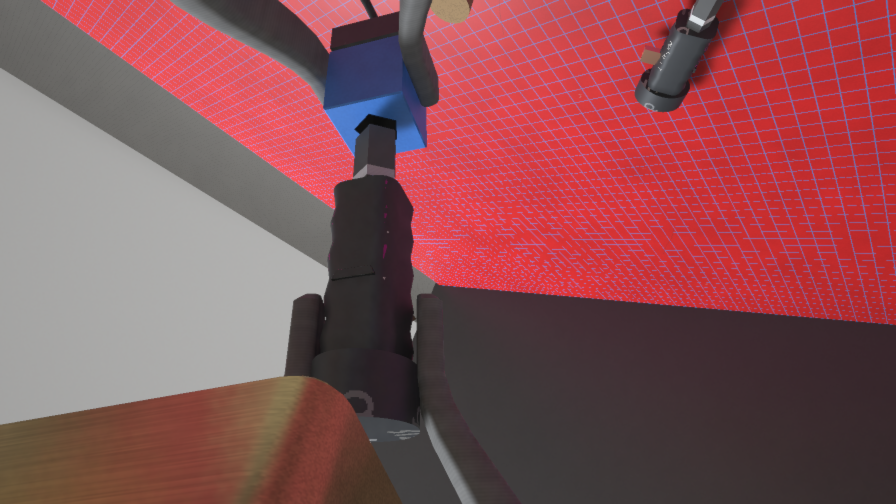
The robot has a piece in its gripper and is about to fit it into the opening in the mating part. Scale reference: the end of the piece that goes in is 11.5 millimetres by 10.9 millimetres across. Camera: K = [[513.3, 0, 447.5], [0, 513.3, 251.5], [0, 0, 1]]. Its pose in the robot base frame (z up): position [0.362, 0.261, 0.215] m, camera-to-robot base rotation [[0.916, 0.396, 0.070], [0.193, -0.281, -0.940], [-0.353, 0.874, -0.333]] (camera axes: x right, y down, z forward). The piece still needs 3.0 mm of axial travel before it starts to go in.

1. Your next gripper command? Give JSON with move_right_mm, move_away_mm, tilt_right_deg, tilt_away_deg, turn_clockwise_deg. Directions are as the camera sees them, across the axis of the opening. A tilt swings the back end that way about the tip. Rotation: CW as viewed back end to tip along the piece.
{"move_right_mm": -0.2, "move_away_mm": 0.0, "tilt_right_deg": 0, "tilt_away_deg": 0, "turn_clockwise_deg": 0}

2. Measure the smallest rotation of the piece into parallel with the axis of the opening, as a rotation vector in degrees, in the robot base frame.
[0, 0, 0]

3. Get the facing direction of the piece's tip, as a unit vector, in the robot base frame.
[-0.34, -0.22, -0.91]

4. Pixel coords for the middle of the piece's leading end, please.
(377, 137)

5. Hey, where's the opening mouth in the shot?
(377, 129)

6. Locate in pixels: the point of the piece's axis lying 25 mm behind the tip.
(374, 213)

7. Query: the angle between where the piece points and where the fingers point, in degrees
0

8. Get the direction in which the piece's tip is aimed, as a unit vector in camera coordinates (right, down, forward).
[-0.03, -0.87, 0.49]

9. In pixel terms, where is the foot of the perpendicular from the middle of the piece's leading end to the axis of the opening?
(377, 138)

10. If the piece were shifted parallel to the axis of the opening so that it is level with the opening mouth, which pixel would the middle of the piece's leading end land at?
(378, 129)

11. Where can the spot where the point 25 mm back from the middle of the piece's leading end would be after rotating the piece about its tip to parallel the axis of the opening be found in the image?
(374, 213)

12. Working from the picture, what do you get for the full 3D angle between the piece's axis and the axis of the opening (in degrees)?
0
